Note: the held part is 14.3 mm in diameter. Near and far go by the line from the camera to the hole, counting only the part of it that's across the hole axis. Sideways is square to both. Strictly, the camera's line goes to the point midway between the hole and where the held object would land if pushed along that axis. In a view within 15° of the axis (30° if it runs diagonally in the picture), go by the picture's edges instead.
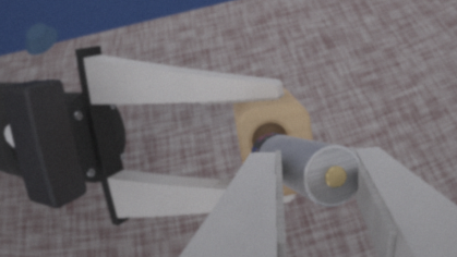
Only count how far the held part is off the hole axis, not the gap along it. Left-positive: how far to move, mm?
-1.6 mm
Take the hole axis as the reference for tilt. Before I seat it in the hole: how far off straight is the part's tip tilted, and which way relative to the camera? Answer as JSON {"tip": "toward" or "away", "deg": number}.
{"tip": "away", "deg": 8}
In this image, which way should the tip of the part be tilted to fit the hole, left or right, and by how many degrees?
Right, 13 degrees
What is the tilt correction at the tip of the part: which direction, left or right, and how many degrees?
Right, 13°
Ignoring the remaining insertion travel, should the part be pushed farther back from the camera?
Yes.
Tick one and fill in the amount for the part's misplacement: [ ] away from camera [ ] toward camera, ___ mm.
Toward camera, 6.0 mm
